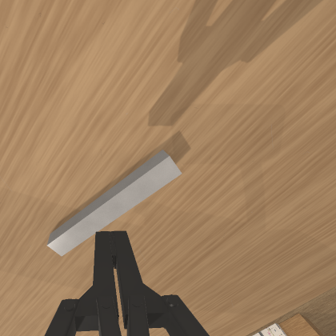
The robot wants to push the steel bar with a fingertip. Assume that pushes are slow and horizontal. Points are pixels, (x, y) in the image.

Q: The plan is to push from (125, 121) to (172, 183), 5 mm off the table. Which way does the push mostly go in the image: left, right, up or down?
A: down

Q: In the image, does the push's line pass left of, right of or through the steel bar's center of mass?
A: Right of it

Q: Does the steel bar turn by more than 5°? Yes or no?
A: Yes
